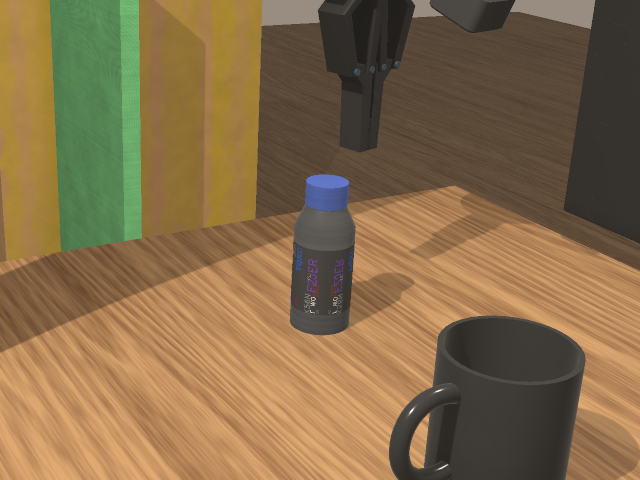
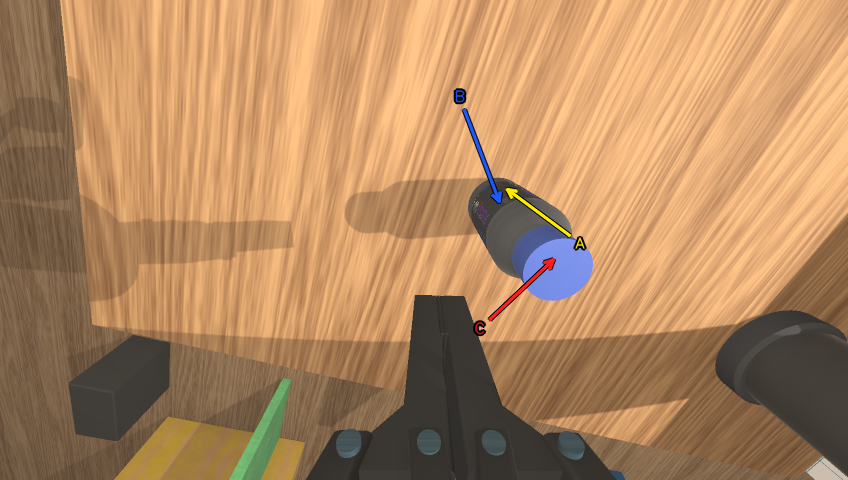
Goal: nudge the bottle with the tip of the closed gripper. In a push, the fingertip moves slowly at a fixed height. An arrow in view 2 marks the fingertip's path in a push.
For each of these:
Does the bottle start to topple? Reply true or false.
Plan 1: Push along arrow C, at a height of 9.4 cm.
true
